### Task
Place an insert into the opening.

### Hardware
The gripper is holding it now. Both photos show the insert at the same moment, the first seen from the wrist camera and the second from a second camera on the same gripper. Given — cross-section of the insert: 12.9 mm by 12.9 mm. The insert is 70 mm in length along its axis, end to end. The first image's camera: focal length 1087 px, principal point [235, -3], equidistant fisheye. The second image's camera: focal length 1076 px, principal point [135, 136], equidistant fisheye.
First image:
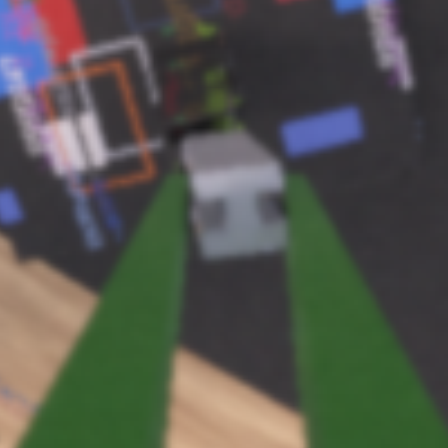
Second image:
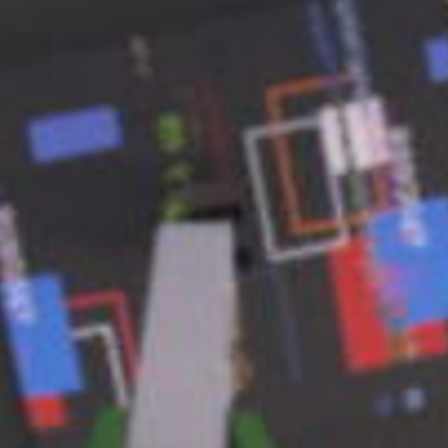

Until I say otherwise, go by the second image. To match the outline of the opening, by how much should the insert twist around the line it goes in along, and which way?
Anticlockwise, 8°.
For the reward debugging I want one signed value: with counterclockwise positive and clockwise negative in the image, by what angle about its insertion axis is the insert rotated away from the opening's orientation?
-8°
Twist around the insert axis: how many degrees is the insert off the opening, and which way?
8°, clockwise
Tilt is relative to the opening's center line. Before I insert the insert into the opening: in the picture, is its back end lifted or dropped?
Dropped
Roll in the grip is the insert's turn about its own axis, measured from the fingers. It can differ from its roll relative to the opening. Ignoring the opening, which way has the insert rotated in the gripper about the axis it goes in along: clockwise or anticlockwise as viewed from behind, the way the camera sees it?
anticlockwise
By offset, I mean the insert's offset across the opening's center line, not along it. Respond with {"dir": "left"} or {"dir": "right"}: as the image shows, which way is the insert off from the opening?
{"dir": "left"}
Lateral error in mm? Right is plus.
-3.0 mm
